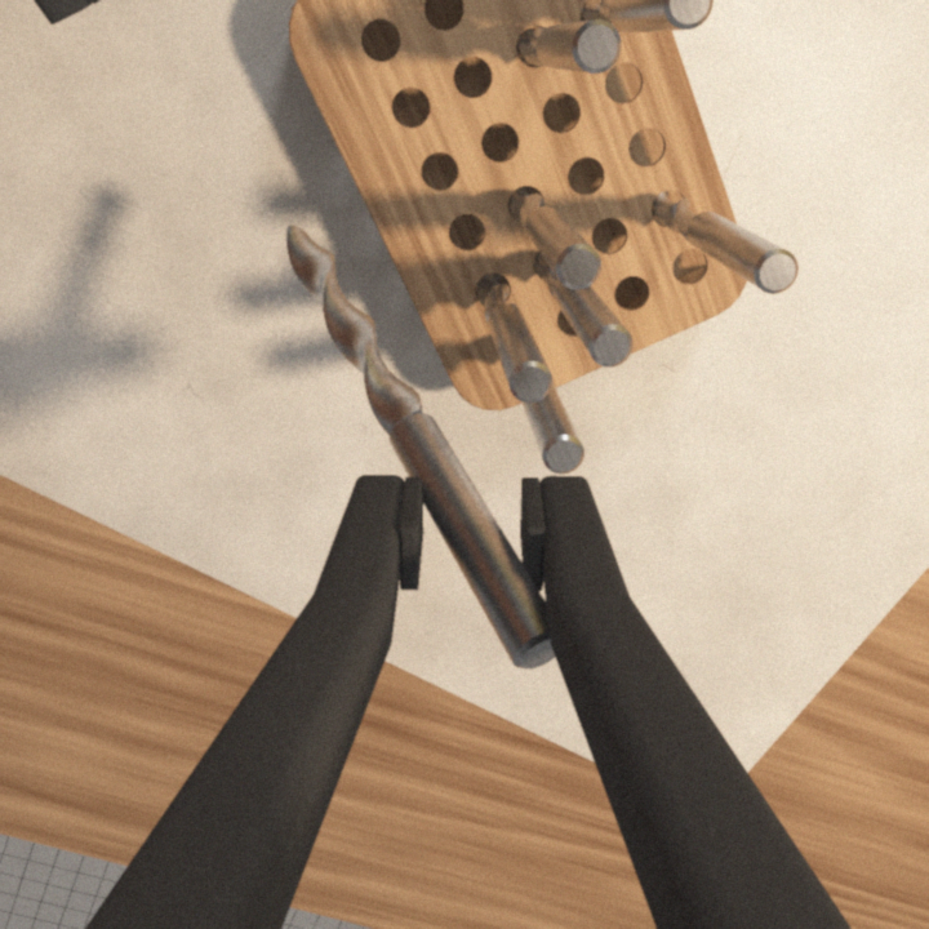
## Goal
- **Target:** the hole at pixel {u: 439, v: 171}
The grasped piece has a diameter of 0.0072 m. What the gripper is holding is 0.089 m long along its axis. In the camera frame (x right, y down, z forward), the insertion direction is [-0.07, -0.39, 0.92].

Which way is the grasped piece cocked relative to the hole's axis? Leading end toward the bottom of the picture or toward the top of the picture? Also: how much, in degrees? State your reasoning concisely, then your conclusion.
Leading end at (299, 239)
50 mm back along its center line: (413, 434)
If it were straight, that would be at (265, 310)
The difference has a component of 144.5 px toward the bottom of the picture
At about 7.18 px/mm, that's 144.5 / 7.18 = 20.1 mm
Its rear end leans asin(20.1 / 50) = 24° that way, so its leading end points toward the top of the picture
Final answer: 24° up
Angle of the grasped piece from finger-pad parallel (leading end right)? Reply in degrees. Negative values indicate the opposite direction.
-25
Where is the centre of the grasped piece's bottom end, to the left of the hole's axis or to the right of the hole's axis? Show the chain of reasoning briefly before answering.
Leading end at (299, 239), hole at (439, 171)
Gap along the axis ≈ 45.7 mm
Pushed straight in, it lands at (318, 201)
Its miss has a component of 122.5 px left
Scale that way ≈ 4.7 px/mm
Offset = 122.5 / 4.7 = 26.1 mm
Final answer: Left
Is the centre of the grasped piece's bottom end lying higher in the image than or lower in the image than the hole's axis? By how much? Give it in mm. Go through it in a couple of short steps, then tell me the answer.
Leading end at (299, 239), hole at (439, 171)
Gap along the axis ≈ 45.7 mm
Pushed straight in, it lands at (318, 201)
Its miss has a component of 28.2 px toward the bottom of the picture
Scale that way ≈ 4.83 px/mm
Offset = 28.2 / 4.83 = 5.8 mm
Final answer: 5.8 mm lower
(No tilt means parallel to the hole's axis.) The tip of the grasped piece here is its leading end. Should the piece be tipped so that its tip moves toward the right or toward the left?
Its tip should move toward the right.
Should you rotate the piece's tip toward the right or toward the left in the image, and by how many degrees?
Toward the right, 21°
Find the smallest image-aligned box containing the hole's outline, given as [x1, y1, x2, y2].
[420, 152, 458, 191]
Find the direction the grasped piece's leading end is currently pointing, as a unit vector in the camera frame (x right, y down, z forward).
[-0.42, -0.69, 0.59]
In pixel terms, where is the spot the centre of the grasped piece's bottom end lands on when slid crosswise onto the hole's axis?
(451, 202)
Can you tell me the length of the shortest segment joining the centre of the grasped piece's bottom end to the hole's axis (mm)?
26.7
